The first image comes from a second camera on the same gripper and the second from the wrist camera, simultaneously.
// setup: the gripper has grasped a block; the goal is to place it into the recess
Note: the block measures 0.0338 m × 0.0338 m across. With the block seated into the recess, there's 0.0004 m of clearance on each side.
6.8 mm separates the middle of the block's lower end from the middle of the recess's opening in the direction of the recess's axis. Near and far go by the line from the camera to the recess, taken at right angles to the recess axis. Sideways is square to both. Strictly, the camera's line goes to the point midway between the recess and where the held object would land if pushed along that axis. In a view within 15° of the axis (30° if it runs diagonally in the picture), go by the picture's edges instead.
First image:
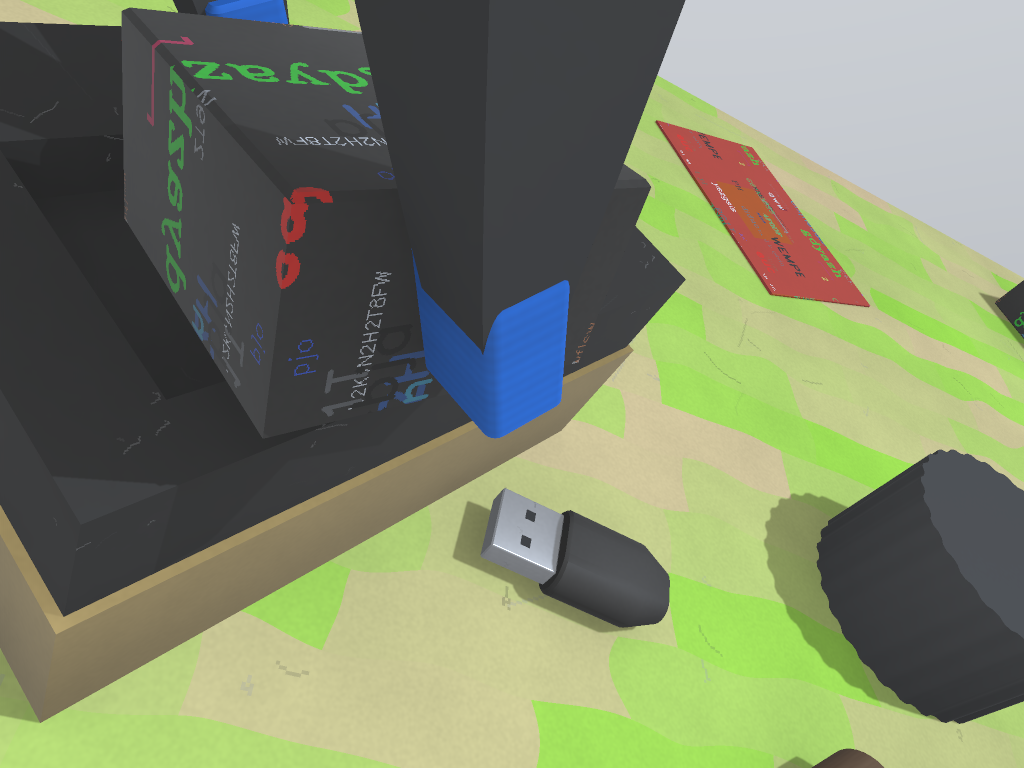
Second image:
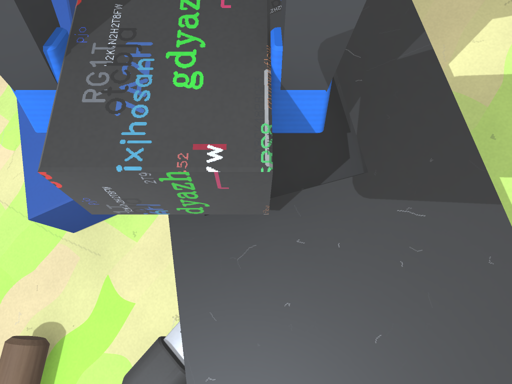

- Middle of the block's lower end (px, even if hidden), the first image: (354, 295)
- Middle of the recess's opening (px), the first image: (237, 235)
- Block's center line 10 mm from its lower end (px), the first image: (371, 207)
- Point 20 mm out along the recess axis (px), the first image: (285, 81)
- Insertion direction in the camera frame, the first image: [-0.46, 0.60, 0.66]
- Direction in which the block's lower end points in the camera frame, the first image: [-0.28, 0.77, 0.57]
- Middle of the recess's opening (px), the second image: (266, 122)
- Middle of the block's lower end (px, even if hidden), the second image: (186, 138)
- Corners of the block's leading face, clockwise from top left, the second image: (118, 74), (264, 74), (265, 212), (96, 212)
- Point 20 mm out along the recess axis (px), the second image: (240, 68)
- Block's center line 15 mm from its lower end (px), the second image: (172, 95)
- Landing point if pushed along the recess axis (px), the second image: (199, 151)
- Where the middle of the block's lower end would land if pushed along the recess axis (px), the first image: (334, 338)
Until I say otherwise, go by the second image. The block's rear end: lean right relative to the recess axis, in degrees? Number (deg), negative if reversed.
+14
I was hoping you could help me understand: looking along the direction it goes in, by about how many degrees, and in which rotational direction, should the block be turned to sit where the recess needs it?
10° counterclockwise
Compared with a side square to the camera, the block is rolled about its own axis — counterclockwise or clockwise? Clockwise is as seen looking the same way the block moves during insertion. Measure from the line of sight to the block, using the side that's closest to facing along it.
Clockwise
